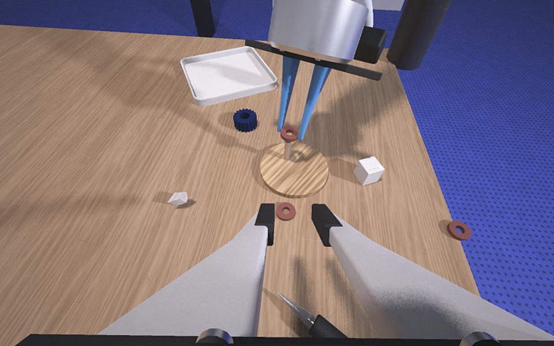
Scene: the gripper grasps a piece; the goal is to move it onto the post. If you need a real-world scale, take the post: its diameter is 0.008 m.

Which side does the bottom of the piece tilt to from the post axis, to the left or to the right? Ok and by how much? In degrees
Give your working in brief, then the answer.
Bottom at x=289, y=135
10 mm back along its center line: x=290, y=128
If it were straight, that would be at x=289, y=128
The difference has a component of 0.7 px to the right
At about 0.94 px/mm, that's 0.7 / 0.94 = 0.7 mm
Its tail end leans asin(0.7 / 10) = 4° that way, so its bottom points to the left
Answer: 4° left
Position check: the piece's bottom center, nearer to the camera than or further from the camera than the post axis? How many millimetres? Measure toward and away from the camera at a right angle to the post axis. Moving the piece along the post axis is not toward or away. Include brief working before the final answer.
Bottom at x=289, y=135, post at x=288, y=140
Gap along the axis ≈ 8.1 mm
Pushed straight on, it lands at x=289, y=140
Its miss has a component of 0.0 px nearer to the camera
Scale that way ≈ 0.63 px/mm
Offset = 0.0 / 0.63 = 0.0 mm
Answer: 0.0 mm
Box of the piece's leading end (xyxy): [280, 128, 298, 142]
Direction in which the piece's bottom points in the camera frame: [-0.08, 0.57, 0.82]
